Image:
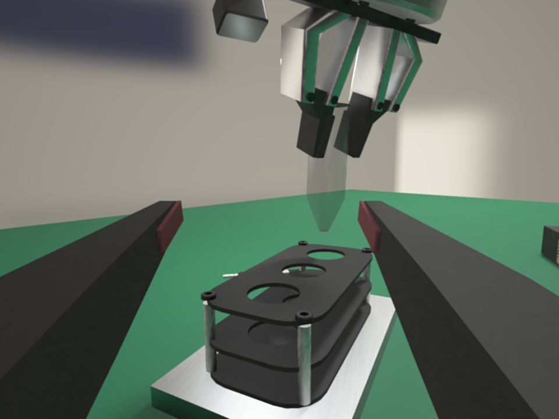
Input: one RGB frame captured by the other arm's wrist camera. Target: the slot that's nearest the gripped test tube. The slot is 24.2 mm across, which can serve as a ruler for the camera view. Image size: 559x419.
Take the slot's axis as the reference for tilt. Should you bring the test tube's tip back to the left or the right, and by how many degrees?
The right, 2°

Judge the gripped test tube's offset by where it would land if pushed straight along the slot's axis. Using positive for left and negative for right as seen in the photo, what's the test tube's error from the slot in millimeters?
+1.3 mm

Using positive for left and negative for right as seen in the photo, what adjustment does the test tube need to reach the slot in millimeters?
-1.3 mm
